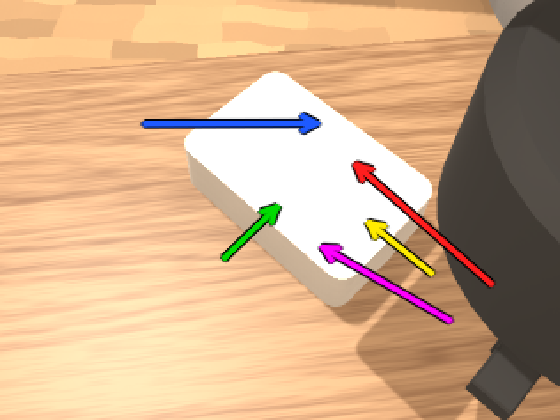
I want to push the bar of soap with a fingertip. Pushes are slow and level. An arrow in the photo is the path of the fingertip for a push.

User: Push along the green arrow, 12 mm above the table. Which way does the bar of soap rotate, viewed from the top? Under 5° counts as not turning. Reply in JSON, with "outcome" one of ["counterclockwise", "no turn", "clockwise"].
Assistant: {"outcome": "no turn"}
